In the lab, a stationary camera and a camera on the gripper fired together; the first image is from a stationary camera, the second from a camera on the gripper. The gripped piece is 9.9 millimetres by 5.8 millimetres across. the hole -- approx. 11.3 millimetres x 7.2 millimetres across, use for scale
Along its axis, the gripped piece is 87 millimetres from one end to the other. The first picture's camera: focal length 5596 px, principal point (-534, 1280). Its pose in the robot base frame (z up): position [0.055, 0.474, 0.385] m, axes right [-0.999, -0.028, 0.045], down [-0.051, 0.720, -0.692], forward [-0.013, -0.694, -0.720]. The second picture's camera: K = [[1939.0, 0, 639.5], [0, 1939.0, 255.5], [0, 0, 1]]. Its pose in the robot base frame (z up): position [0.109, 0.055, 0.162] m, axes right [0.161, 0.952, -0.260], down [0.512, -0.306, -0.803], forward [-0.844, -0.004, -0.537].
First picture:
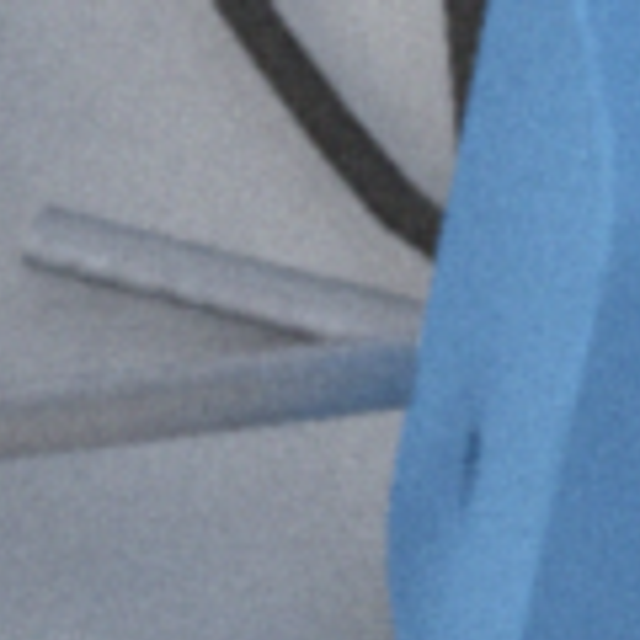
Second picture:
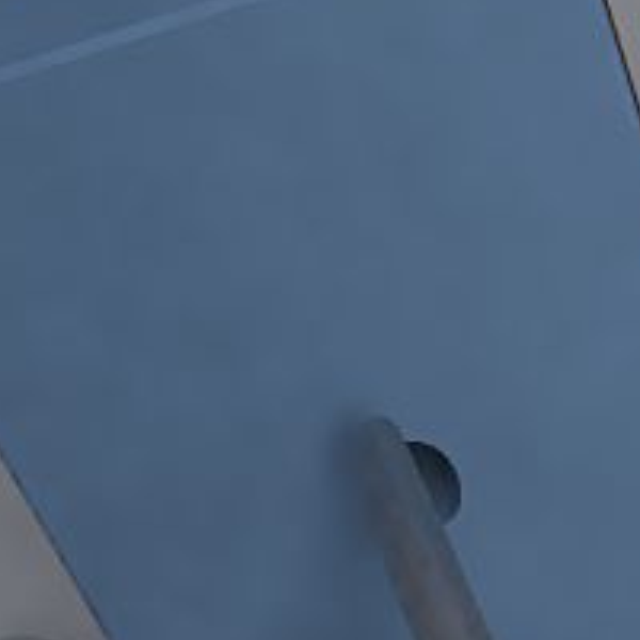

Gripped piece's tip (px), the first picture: (407, 370)
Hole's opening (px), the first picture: (469, 470)
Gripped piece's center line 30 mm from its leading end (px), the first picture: (109, 408)
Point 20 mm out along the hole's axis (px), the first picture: (269, 459)
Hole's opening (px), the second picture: (423, 484)
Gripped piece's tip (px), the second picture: (377, 458)
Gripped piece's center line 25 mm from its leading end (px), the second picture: (450, 633)
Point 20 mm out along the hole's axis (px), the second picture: (437, 617)
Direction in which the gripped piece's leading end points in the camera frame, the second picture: [-0.35, -0.51, 0.78]
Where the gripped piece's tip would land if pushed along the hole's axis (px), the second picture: (373, 410)
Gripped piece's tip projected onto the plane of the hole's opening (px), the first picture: (486, 375)
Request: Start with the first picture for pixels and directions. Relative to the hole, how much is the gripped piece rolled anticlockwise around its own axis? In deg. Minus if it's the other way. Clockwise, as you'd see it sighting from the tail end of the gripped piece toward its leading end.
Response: -15.4
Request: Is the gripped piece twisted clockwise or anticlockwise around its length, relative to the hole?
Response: Clockwise
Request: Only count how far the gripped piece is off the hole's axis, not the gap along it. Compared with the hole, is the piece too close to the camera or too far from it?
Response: Too close
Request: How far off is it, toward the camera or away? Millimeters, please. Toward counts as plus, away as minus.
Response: +5.0 mm
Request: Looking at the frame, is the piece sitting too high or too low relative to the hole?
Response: Too high
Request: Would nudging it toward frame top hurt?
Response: Yes
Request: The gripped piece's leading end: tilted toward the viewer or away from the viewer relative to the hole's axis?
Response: Away
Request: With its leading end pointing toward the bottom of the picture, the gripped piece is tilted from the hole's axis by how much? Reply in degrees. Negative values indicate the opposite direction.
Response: -10.1
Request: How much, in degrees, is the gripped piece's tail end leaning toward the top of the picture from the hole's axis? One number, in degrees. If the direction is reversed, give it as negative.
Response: -10.1
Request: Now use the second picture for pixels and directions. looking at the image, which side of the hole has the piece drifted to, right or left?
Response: left
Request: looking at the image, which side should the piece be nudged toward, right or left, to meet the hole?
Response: right
